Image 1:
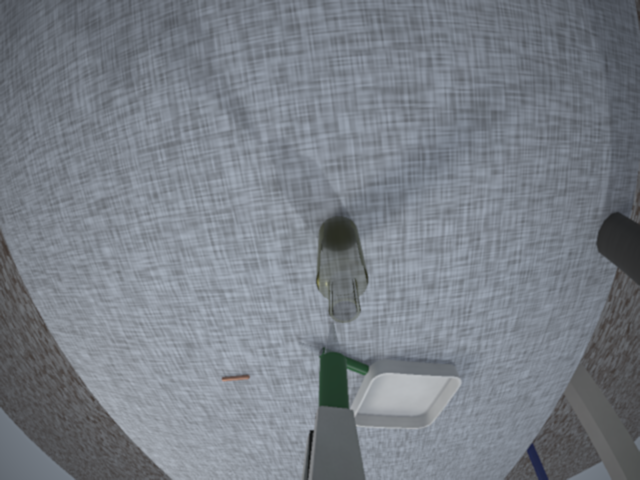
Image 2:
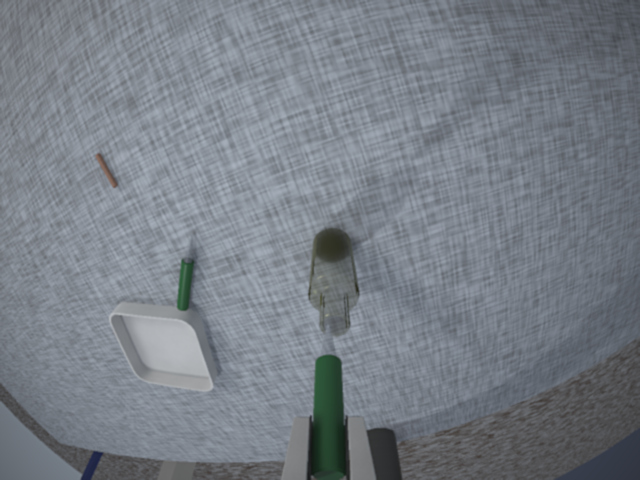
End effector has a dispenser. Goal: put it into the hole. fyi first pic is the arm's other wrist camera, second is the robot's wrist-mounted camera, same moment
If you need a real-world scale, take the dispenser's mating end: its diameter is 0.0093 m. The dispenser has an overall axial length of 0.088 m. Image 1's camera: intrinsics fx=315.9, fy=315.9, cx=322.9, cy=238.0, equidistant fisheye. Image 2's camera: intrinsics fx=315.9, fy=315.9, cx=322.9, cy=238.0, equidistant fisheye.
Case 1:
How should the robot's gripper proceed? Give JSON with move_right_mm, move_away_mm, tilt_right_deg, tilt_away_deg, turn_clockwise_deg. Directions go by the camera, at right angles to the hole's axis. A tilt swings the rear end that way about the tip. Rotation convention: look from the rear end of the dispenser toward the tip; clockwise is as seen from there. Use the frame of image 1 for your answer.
{"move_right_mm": 7.4, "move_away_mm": -2.1, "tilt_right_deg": 0, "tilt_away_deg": 0, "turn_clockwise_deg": 0}
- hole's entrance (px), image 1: (344, 311)
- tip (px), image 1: (332, 323)
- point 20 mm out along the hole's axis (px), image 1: (346, 334)
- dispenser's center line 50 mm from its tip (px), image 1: (333, 395)
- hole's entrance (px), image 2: (334, 325)
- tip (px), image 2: (328, 326)
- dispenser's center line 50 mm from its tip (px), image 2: (328, 398)
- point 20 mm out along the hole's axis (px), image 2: (335, 349)
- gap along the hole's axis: 8.4 mm
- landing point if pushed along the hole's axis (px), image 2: (328, 317)
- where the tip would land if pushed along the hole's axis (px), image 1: (332, 314)
